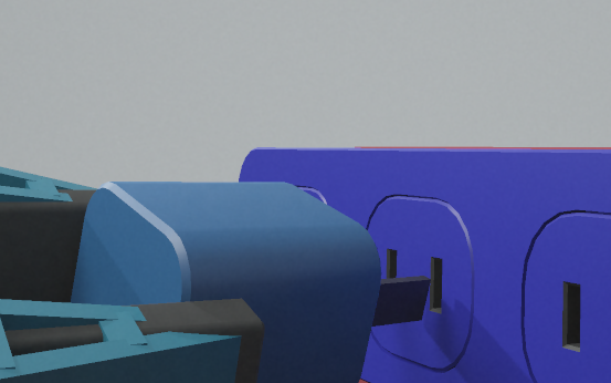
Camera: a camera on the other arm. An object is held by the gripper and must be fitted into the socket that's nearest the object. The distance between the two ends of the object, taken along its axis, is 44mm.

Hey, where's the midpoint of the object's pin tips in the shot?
(397, 280)
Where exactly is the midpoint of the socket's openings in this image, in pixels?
(412, 279)
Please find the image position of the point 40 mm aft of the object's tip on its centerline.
(152, 302)
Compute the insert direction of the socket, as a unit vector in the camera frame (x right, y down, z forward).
[0.86, 0.06, 0.51]
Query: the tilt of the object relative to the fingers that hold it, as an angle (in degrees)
9 deg
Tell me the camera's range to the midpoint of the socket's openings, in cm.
14.5 cm
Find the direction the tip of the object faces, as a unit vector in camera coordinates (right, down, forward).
[0.76, 0.07, 0.65]
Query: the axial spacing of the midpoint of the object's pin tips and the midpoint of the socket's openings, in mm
2.9 mm
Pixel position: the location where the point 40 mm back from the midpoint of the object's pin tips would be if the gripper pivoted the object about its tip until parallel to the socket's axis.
(132, 293)
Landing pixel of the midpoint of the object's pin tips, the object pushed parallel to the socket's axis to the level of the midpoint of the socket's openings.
(413, 279)
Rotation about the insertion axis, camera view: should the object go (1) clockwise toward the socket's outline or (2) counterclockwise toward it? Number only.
2
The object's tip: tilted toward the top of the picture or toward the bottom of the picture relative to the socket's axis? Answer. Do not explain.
up
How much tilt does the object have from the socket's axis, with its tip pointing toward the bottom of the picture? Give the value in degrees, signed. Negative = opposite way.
-2
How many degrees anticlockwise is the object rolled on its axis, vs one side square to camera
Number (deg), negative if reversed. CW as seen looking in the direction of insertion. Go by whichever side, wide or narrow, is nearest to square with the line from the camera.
-26
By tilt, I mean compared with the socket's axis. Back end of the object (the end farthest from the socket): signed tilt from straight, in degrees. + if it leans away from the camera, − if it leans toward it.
-9°
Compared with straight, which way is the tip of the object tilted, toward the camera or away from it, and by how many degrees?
Away from the camera, 9°
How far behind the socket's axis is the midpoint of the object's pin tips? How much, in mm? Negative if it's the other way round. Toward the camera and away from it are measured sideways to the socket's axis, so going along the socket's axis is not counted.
-0.3
